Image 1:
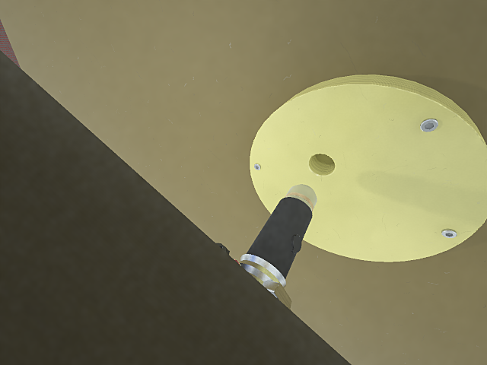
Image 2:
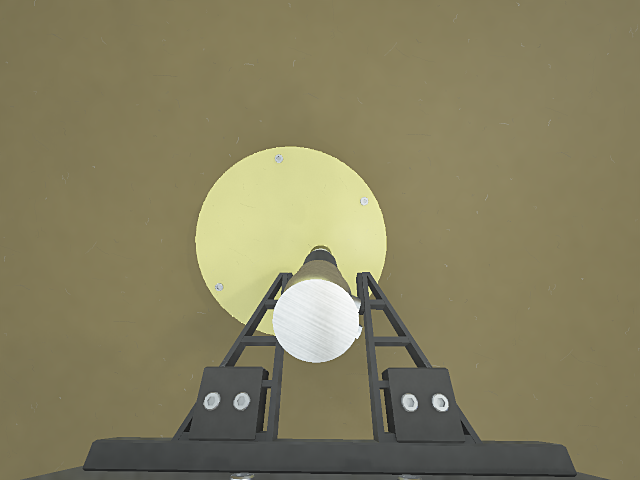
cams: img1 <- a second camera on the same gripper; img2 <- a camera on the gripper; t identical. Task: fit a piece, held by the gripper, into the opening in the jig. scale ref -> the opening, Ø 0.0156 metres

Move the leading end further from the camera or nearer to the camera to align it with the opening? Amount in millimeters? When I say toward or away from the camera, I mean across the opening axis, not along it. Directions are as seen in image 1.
nearer, 1.5 mm

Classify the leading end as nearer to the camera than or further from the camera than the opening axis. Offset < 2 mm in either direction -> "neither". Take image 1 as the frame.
neither
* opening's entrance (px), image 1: (321, 165)
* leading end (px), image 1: (303, 193)
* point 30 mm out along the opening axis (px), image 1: (304, 195)
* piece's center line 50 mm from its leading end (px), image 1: (260, 274)
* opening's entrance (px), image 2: (320, 256)
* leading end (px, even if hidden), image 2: (320, 261)
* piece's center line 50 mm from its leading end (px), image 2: (318, 285)
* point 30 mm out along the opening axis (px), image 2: (320, 264)
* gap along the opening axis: 27.2 mm
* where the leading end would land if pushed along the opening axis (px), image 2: (321, 254)
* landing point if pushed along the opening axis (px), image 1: (318, 166)
